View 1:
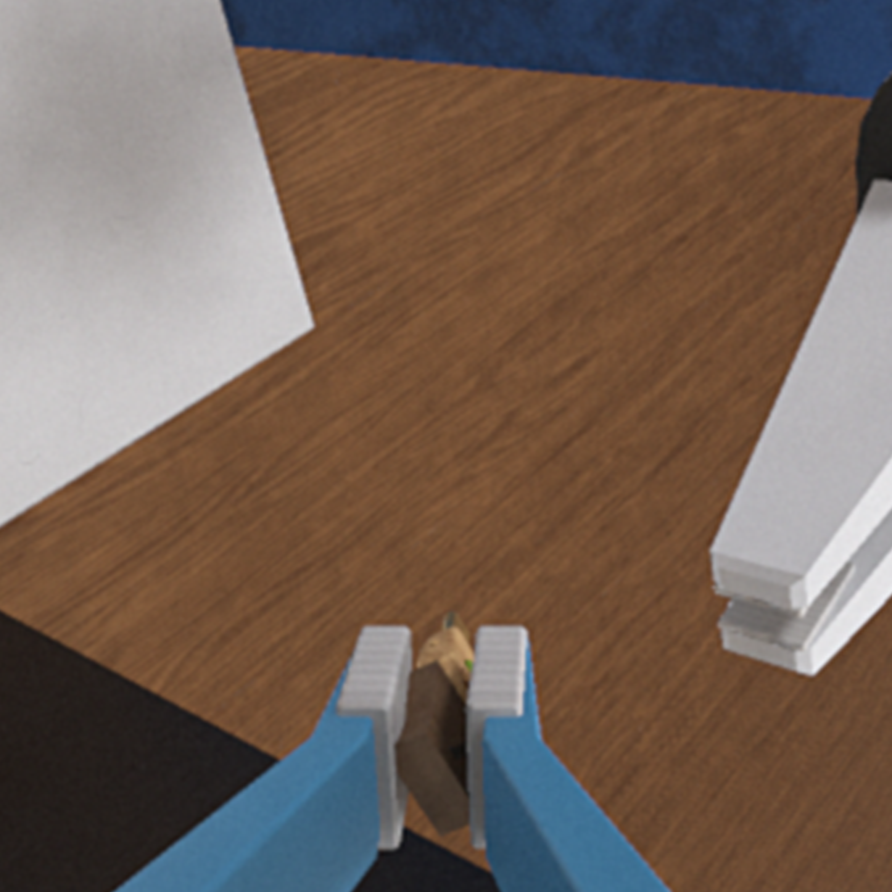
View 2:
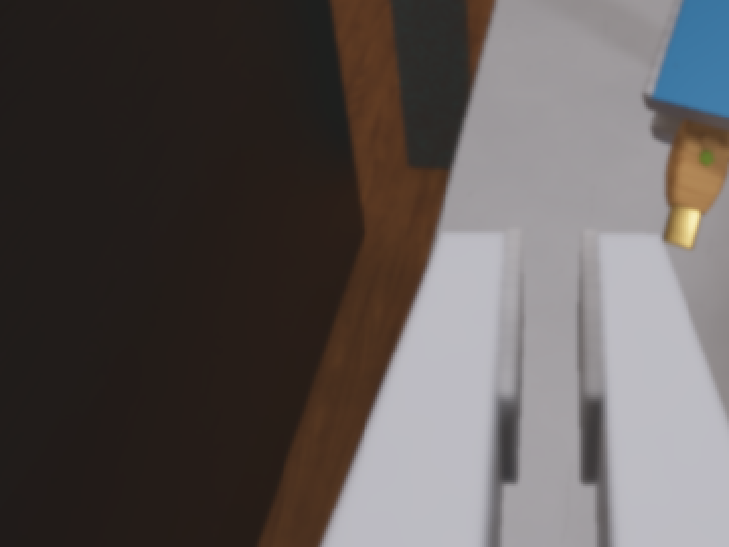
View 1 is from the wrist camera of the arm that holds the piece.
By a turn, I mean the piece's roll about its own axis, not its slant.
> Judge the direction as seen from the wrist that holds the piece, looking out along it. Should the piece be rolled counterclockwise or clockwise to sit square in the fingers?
Clockwise
